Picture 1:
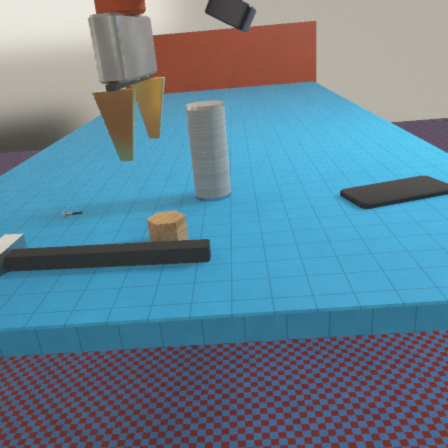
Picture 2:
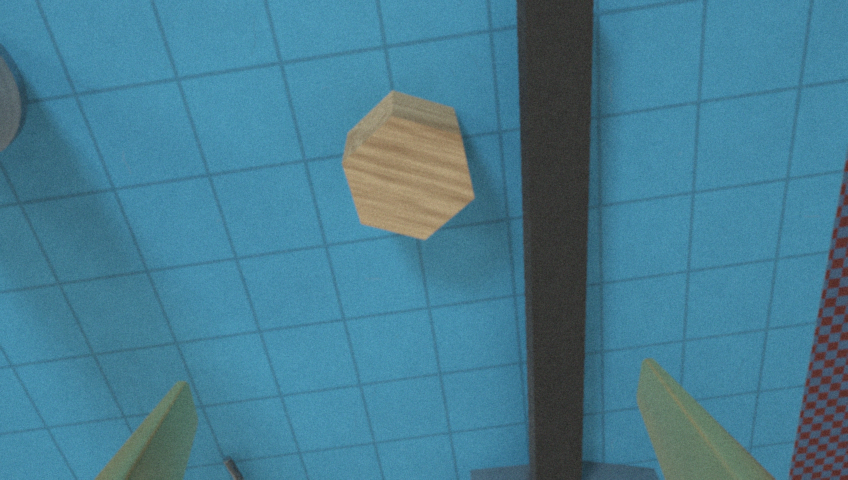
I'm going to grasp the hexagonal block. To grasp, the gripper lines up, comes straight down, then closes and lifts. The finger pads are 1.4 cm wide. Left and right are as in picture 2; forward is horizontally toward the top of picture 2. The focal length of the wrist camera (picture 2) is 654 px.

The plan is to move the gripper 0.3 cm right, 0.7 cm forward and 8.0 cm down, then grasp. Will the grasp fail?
Yes
